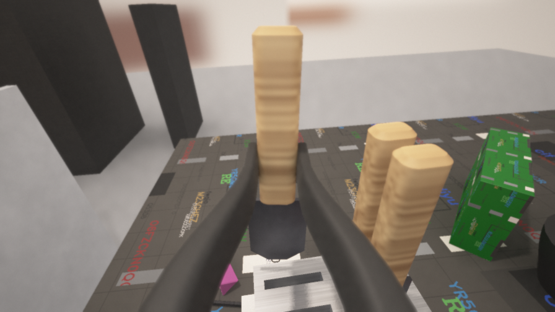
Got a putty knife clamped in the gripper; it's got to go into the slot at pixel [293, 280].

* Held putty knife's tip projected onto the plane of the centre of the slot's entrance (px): (278,267)
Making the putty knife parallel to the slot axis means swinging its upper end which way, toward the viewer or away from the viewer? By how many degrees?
Toward, 0.7°
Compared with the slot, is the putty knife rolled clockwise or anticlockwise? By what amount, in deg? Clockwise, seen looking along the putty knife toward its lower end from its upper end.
Clockwise, 7.3°
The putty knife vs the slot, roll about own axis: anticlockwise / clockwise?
Clockwise
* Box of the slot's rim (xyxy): [263, 271, 323, 289]
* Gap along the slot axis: 7.7 mm
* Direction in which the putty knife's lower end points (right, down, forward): [0.00, 0.86, 0.52]
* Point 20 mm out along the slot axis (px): (292,256)
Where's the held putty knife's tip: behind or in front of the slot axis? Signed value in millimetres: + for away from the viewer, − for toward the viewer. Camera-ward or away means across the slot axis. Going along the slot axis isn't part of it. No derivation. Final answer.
+7.8
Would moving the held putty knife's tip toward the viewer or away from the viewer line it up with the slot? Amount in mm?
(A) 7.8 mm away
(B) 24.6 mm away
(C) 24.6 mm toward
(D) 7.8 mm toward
D
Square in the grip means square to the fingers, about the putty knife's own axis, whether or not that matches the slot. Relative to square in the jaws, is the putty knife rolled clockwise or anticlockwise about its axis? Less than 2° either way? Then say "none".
none
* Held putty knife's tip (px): (277,258)
